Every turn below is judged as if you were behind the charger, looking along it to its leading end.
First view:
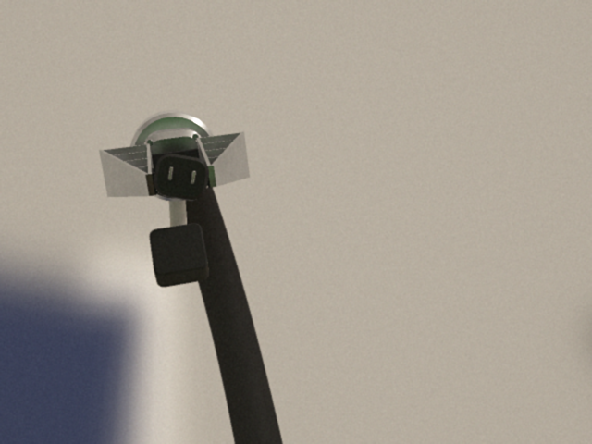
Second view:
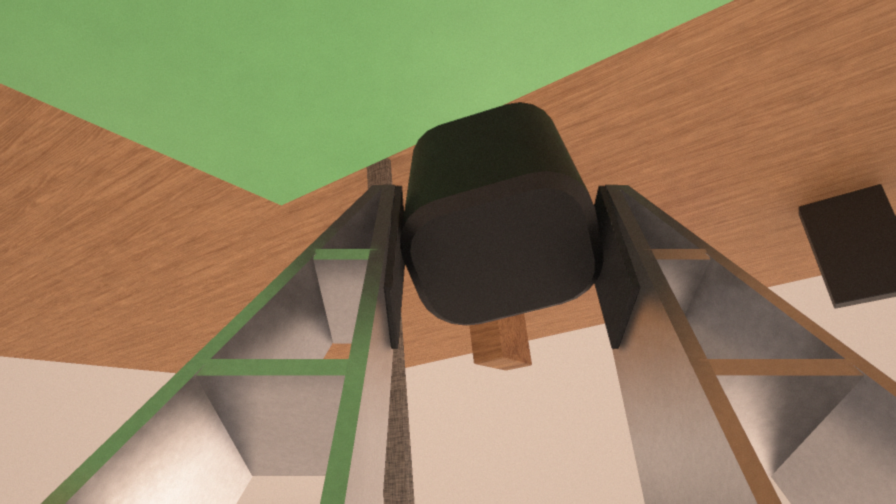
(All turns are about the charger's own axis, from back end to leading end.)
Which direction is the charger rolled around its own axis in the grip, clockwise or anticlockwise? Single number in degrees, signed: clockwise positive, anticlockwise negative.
-17.6

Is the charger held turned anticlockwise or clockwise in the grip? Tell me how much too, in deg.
Anticlockwise, 17.6 degrees
